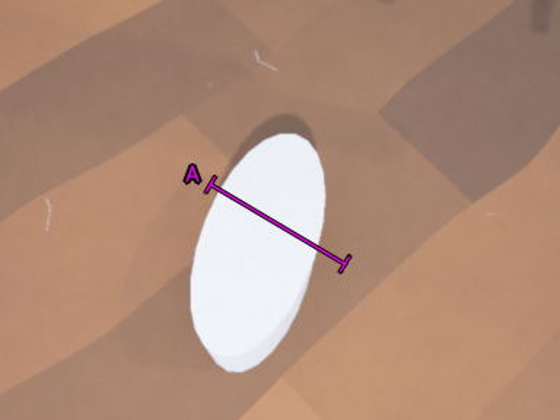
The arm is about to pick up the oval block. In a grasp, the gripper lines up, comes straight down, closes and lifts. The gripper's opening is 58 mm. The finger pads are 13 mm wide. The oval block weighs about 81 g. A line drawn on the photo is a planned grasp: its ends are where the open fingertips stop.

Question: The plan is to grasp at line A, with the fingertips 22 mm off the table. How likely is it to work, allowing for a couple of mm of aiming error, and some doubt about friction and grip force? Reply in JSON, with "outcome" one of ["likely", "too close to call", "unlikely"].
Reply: {"outcome": "likely"}
